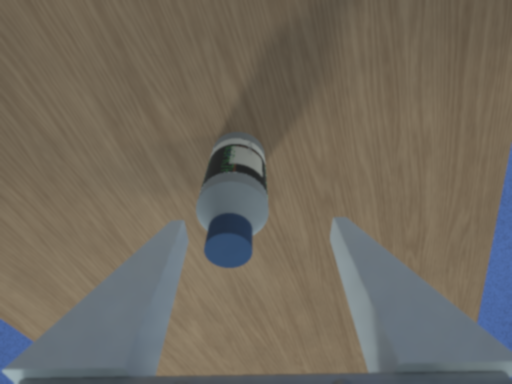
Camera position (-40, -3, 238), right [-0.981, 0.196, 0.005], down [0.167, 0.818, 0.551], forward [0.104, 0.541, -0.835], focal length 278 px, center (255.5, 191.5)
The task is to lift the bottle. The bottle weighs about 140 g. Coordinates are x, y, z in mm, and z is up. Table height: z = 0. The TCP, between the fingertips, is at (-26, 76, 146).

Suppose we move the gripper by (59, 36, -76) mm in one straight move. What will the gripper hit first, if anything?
The bottle

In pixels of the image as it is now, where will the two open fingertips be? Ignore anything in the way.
(148, 210) and (231, 208)

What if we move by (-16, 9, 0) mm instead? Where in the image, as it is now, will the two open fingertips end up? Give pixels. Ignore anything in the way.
(226, 240) and (367, 237)

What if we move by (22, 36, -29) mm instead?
(180, 249) and (286, 247)

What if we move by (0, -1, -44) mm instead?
(201, 177) and (313, 175)

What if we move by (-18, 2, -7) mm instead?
(229, 216) and (368, 214)
